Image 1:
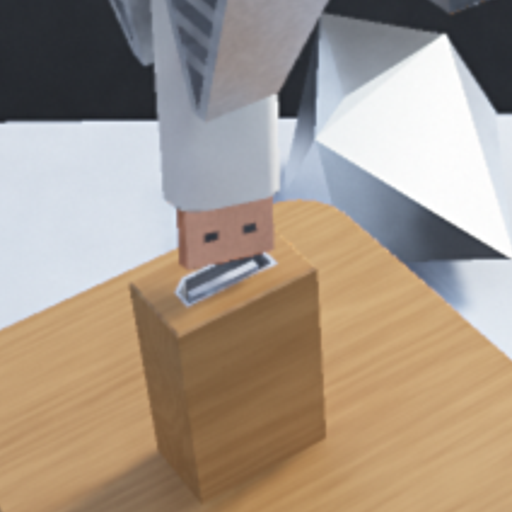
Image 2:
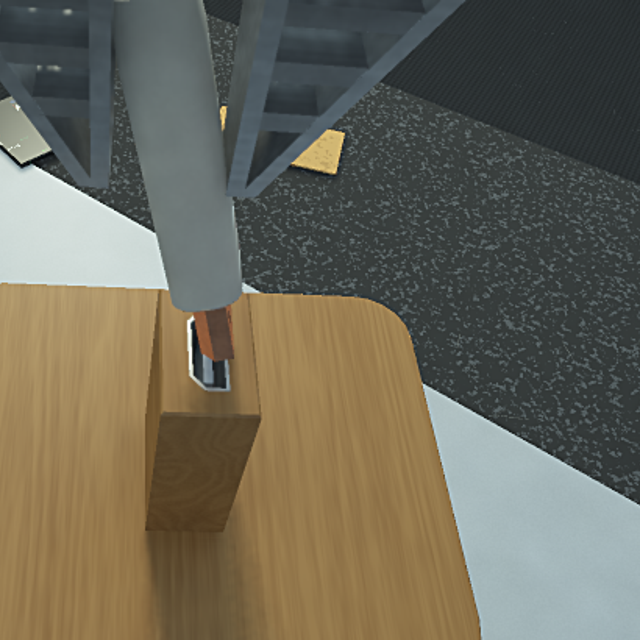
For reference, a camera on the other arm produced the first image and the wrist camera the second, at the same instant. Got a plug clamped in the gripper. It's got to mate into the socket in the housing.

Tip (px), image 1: [224, 256]
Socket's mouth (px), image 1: [222, 274]
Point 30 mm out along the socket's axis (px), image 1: [203, 102]
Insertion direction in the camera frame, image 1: [0.07, 0.73, 0.68]
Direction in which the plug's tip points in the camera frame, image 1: [0.03, 0.92, 0.39]
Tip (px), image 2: [216, 330]
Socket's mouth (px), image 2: [207, 348]
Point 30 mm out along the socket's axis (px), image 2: [242, 177]
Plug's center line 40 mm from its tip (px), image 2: [160, 26]
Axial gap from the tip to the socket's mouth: 3.9 mm
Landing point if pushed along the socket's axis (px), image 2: [213, 348]
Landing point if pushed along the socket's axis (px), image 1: [226, 277]

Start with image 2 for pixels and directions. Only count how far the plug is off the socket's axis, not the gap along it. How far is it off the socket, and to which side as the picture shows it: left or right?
0.8 mm to the right

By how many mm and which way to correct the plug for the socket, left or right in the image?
0.8 mm left

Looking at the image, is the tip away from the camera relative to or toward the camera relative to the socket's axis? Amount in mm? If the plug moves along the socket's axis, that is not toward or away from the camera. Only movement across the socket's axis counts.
Away, 0.3 mm

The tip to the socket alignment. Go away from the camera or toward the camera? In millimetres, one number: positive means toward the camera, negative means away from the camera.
0.3

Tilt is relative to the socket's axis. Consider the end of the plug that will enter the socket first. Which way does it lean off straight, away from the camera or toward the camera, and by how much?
Toward the camera, 9°

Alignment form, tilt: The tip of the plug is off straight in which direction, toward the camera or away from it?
The tip is off straight by 9° toward the camera.

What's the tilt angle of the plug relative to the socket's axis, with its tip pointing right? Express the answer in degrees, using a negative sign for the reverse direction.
18

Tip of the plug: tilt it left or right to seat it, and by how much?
Left by 18°

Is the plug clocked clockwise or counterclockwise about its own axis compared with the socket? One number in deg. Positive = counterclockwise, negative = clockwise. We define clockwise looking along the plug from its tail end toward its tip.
-2

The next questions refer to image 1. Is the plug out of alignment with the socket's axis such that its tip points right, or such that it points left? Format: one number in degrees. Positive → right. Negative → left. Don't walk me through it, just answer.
-4

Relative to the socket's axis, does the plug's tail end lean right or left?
Right

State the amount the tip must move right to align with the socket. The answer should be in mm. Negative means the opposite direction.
-0.5
